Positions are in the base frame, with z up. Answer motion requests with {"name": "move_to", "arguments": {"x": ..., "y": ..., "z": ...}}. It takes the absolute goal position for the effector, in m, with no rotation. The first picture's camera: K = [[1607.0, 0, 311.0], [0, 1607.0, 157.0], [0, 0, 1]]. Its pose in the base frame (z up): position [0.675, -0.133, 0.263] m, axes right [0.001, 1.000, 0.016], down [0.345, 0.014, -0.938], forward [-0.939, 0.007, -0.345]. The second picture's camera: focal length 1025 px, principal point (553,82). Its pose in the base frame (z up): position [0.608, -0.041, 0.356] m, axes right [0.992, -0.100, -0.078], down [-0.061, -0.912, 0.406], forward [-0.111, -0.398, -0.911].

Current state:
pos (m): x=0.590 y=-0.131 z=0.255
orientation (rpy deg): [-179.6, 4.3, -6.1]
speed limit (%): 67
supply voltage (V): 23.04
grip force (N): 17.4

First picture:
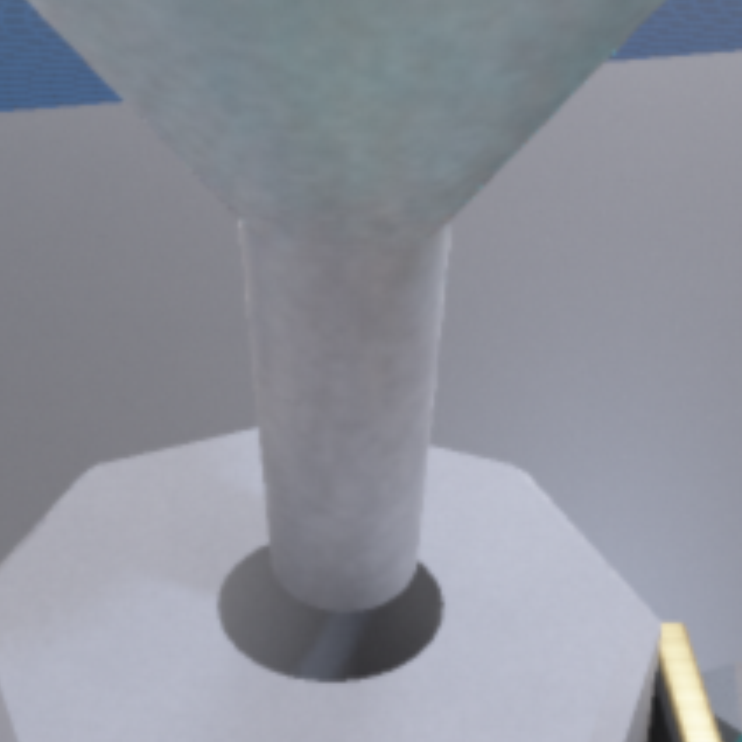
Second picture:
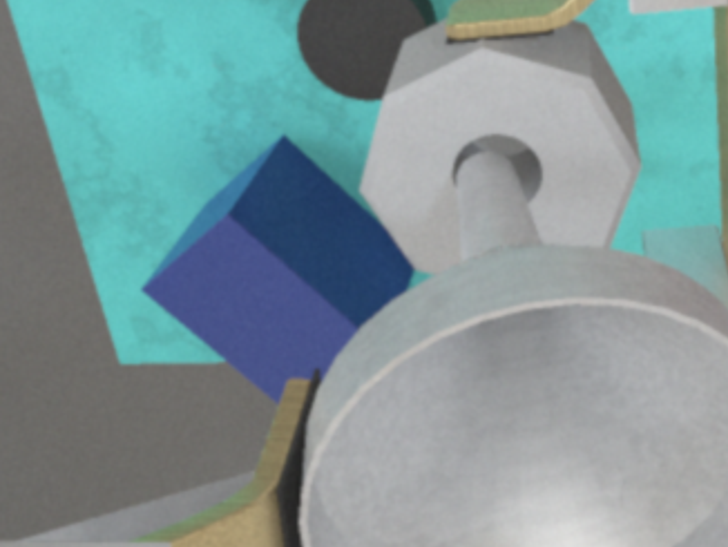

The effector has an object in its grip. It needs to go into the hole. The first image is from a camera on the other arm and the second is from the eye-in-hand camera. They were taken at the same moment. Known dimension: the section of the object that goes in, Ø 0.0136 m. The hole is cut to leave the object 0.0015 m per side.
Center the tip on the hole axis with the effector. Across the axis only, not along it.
{"name": "move_to", "arguments": {"x": 0.592, "y": -0.132, "z": 0.255}}
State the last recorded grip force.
17.4 N
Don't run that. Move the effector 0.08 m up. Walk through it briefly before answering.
Now at x=0.590 y=-0.131 z=0.255
Move by x=0.000 y=0.000 z=0.080
x: 0.590 + 0.000 = 0.590
y: -0.131 + 0.000 = -0.131
z: 0.255 + 0.080 = 0.335
Answer: {"name": "move_to", "arguments": {"x": 0.590, "y": -0.131, "z": 0.335}}
